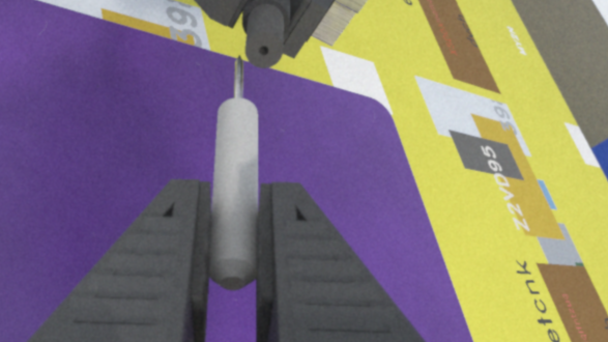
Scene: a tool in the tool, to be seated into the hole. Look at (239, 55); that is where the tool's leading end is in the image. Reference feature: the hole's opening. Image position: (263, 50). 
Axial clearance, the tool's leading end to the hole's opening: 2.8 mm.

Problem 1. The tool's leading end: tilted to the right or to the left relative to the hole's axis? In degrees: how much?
3° left
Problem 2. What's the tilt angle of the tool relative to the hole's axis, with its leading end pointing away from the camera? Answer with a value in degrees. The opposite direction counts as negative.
-5
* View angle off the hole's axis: 28°
